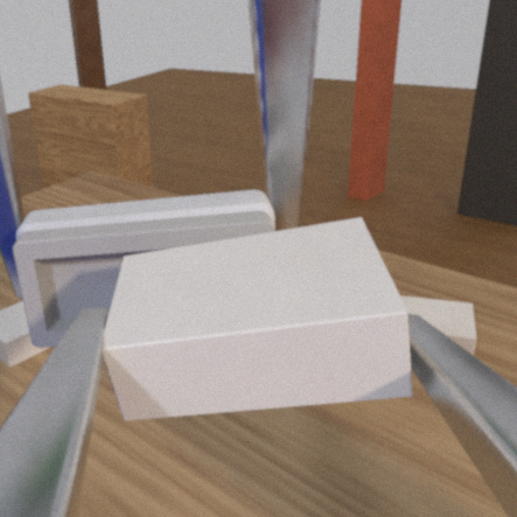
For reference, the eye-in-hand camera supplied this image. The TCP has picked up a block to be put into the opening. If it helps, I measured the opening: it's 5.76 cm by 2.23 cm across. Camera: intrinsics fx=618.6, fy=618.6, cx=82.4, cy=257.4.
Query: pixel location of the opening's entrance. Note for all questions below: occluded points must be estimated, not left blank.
(144, 289)

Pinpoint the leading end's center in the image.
(242, 271)

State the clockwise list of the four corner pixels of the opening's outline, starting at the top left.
(33, 259), (252, 242), (256, 319), (46, 331)

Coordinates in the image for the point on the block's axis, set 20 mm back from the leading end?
(246, 318)

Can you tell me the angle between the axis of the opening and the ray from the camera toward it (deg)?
26

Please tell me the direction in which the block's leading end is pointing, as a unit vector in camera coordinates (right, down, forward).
[0.18, -0.48, 0.86]

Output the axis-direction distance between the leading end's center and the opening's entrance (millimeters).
12.1

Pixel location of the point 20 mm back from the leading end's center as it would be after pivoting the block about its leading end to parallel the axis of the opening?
(252, 310)

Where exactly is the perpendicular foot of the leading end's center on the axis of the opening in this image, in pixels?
(141, 310)

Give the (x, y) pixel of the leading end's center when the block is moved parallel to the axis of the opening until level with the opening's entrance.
(238, 252)

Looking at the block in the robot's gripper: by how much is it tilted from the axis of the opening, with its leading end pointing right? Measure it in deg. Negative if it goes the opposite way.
3

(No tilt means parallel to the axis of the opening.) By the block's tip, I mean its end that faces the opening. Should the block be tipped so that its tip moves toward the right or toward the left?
Its tip should move toward the left.

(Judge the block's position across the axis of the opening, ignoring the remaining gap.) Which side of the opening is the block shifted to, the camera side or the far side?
The camera side, 9.5 mm.

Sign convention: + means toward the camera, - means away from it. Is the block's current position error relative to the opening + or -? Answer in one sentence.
The error is +.

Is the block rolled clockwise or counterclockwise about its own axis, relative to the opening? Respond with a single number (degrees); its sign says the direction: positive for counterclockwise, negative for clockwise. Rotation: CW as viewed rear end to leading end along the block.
7

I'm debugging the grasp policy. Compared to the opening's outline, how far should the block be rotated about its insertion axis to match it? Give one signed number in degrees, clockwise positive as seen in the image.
7°

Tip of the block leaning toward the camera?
Yes

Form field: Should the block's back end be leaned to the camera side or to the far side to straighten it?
The back end should be leaned 5° to the camera side.

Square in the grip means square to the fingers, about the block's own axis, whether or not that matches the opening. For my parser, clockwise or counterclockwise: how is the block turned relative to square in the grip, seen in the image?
counterclockwise

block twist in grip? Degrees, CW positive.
-13°
